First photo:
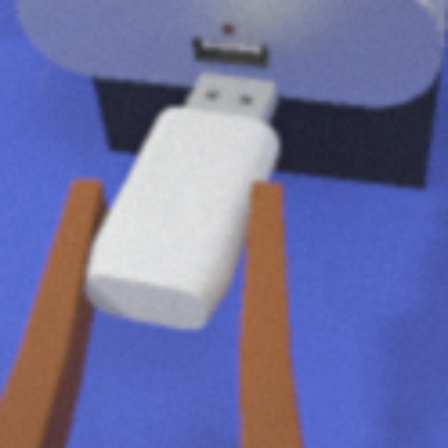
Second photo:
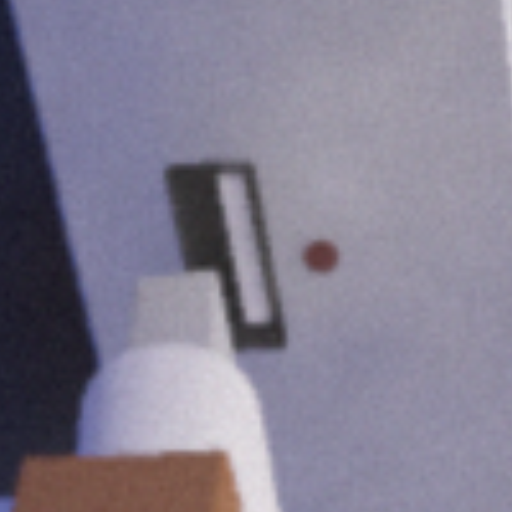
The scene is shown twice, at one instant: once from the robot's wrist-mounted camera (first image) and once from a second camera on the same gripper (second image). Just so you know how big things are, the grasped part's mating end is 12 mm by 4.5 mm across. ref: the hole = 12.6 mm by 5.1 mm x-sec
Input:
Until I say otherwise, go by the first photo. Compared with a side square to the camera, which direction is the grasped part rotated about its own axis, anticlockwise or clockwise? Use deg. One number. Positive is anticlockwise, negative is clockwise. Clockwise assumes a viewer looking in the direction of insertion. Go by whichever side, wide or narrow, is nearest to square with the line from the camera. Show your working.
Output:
Across its tip, its midline runs from [202, 83] to [276, 93]
Square to the camera, that would run from [204, 72] to [273, 103]
So it's rolled about 21° anticlockwise
Final answer: 21

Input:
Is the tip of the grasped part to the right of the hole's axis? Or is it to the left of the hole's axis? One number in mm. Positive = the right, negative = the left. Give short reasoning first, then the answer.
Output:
Tip at [239, 88], hole at [230, 53]
Gap along the axis ≈ 6.3 mm
Pushed straight in, it lands at [247, 61]
Its miss has a component of 18.8 px to the right
Scale that way ≈ 6.18 px/mm
Offset = 18.8 / 6.18 = 3.0 mm
Final answer: 3.0

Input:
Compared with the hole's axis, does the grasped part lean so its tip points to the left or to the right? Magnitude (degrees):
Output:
Right, 5 degrees

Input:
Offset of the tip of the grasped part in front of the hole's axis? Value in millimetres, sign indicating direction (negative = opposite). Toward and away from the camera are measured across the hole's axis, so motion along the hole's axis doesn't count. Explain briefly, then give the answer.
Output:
The first photo: tip at [239, 88], hole at [230, 53]
The second photo: tip at [193, 366], hole at [227, 259]
Let g be the gap along the axis, d the offset away from the first photo's camera, and s the offset to the right in the first photo
s ≈ 3.0 mm
In the first photo it looks 4.8 mm out along the axis: 0.69 g + 0.72 d - 0.01 s = 4.8
In the second photo it looks -0.3 mm across the axis (right is positive): -1.0 d + 0.1 s = -0.3
Solving: g = 6.4 mm, d = 0.6 mm
Final answer: -0.6

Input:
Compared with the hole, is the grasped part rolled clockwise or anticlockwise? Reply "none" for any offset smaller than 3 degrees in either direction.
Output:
none

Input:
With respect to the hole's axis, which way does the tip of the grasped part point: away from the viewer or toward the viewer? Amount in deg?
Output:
Away, 7 degrees

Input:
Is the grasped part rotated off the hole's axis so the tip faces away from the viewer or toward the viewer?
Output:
Away
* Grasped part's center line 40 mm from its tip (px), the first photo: [159, 269]
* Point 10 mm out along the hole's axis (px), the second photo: [200, 363]
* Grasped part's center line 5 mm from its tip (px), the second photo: [192, 416]
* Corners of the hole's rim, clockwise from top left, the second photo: [161, 164], [253, 159], [289, 349], [202, 353]
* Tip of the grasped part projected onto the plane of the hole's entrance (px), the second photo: [210, 301]

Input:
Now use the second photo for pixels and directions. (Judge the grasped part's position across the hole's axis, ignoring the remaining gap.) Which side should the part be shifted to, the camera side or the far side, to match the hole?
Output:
The camera side, 3.1 mm.
